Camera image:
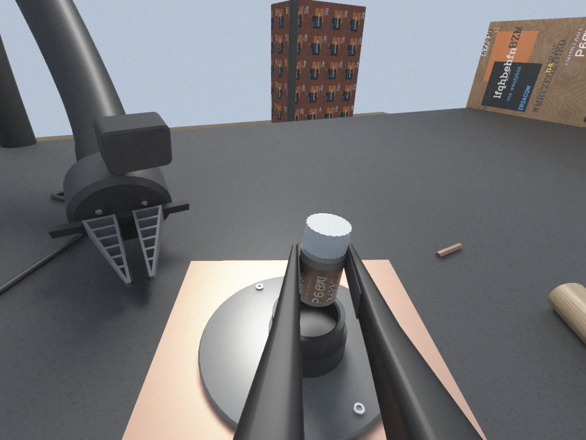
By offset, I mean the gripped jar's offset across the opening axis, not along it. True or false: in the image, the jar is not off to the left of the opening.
True

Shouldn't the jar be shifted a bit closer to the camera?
Yes

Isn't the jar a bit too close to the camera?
No

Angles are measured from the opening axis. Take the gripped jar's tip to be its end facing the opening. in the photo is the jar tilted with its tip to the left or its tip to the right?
left

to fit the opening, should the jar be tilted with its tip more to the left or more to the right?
right
